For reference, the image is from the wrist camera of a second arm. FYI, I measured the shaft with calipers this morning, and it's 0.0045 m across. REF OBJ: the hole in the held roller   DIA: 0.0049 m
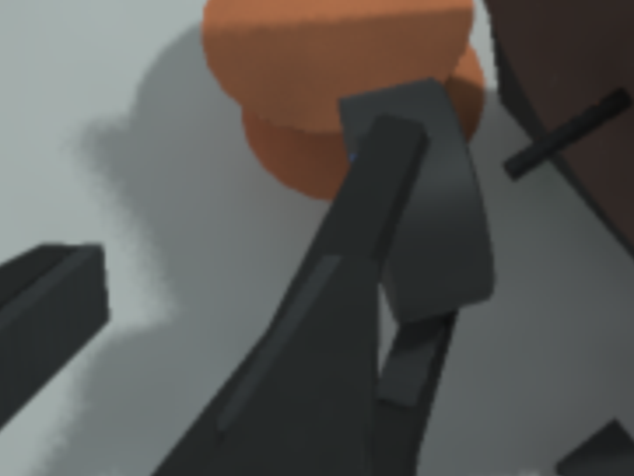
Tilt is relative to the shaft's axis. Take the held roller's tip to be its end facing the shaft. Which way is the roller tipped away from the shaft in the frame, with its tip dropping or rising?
dropping
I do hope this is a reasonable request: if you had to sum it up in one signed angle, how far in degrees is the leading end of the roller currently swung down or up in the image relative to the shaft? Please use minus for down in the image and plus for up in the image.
-18°
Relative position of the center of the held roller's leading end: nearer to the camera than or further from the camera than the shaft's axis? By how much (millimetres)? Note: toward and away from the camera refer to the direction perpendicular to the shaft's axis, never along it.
Unclear from this view: somewhere between 6 mm nearer and 6 mm further. A closer look or another angle would help.
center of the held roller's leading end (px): [461, 189]
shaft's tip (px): [508, 171]
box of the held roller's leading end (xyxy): [430, 76, 496, 299]
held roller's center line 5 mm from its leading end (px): [436, 195]
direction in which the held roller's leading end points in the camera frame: [0.94, -0.25, 0.22]
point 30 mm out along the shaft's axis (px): [377, 255]
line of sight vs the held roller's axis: 82°
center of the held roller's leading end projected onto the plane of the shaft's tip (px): [502, 163]
